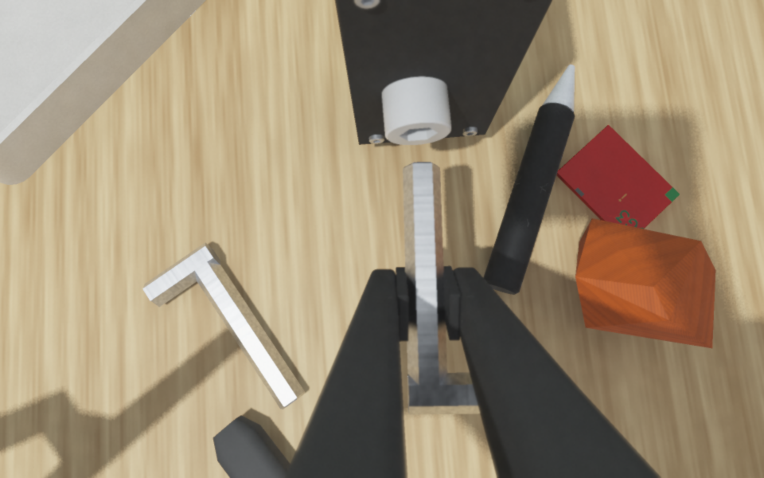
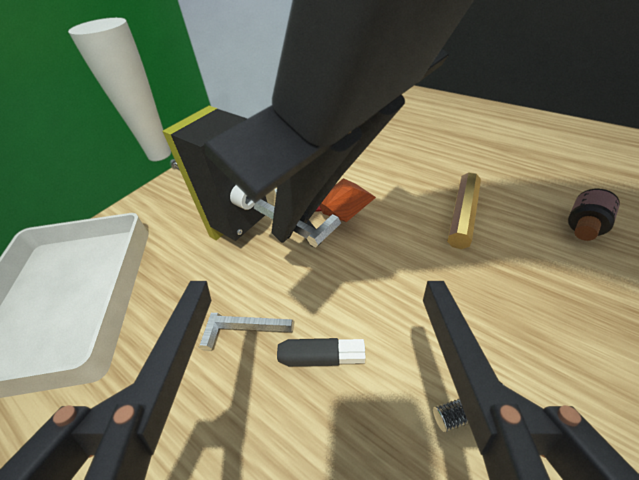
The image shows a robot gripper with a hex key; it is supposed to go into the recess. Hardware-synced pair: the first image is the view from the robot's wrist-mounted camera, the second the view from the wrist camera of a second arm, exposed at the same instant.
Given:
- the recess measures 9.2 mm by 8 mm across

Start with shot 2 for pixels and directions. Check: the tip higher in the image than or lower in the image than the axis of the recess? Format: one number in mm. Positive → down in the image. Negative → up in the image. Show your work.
Tip at [258, 204], recess at [249, 199]
Gap along the axis ≈ 7.3 mm
Pushed straight in, it lands at [250, 200]
Its miss has a component of 1.2 px down in the image
Scale that way ≈ 1.46 px/mm
Offset = 1.2 / 1.46 = 0.8 mm
Final answer: +0.8

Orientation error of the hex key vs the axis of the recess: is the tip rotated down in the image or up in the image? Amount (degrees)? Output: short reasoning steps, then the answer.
Tip at [258, 204]
50 mm back along its center line: [314, 235]
If it were straight, that would be at [317, 232]
The difference has a component of 4.1 px down in the image
At about 1.64 px/mm, that's 4.1 / 1.64 = 2.5 mm
Its back end leans asin(2.5 / 50) = 3° that way, so its tip points up in the image
Final answer: up, 3°

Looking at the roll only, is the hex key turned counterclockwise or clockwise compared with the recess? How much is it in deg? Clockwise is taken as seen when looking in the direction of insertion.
0°

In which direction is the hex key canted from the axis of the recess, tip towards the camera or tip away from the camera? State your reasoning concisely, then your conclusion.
Tip at [258, 204]
50 mm back along its center line: [314, 235]
If it were straight, that would be at [317, 232]
The difference has a component of 1.4 px towards the camera
At about 0.75 px/mm, that's 1.4 / 0.75 = 1.9 mm
Its back end leans asin(1.9 / 50) = 2° that way, so its tip points away from the camera
Final answer: away
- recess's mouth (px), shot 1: [418, 134]
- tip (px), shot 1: [421, 166]
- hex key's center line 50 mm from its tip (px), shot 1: [427, 382]
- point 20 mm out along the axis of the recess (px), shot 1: [426, 217]
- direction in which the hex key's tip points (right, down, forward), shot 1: [-0.02, -0.99, 0.16]
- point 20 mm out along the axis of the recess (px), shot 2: [271, 209]
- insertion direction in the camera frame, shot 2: [-0.80, -0.39, 0.45]
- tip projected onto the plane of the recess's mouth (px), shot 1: [418, 136]
